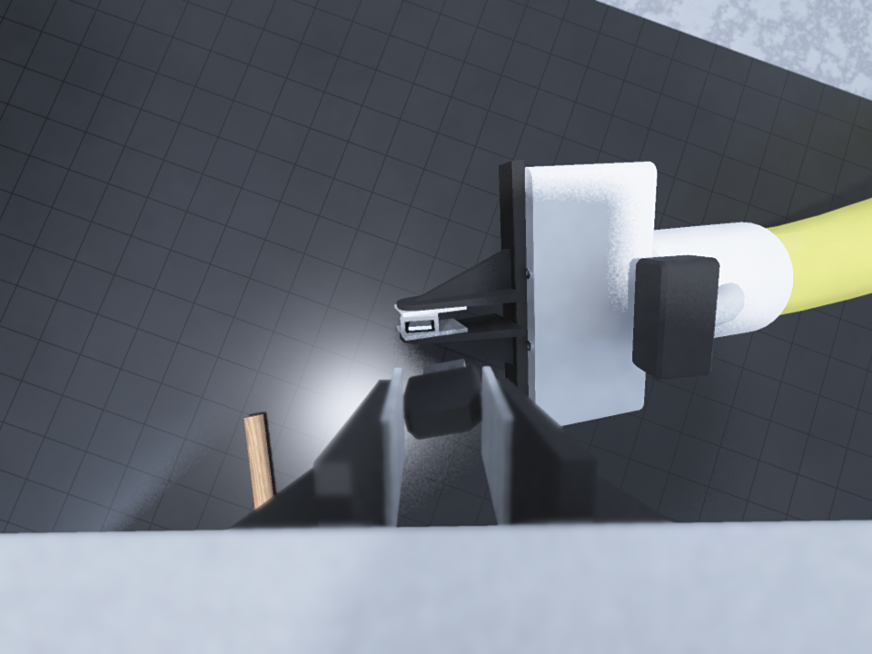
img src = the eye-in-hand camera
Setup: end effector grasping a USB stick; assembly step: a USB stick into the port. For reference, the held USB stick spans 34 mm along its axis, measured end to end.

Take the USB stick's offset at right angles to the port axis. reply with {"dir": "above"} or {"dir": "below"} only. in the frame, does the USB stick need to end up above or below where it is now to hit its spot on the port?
{"dir": "below"}
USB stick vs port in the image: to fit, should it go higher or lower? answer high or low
low
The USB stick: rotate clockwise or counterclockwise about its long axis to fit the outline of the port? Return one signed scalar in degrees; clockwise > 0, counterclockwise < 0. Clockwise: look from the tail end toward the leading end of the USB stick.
8
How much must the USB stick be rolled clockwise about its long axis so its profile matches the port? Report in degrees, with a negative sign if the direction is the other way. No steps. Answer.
8
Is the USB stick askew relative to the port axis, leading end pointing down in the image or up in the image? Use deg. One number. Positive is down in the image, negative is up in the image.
0
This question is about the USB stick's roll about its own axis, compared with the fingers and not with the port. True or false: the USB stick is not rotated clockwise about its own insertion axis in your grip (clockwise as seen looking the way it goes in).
True
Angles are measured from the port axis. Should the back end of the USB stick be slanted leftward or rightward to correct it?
It should be slanted rightward.
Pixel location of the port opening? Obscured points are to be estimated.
[419, 326]
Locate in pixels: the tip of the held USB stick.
[445, 369]
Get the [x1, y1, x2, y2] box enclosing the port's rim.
[404, 319, 435, 333]
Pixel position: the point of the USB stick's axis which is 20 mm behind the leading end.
[443, 397]
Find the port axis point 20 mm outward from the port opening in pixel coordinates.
[418, 339]
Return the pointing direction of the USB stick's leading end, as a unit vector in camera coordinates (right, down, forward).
[0.05, -0.26, 0.97]
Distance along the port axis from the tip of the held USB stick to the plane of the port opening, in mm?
Unclear from nearly end-on: roughly 49 to 68 mm. A side view would help.
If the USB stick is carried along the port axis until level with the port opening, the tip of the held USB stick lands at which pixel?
[440, 322]
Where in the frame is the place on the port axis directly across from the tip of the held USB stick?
[415, 374]
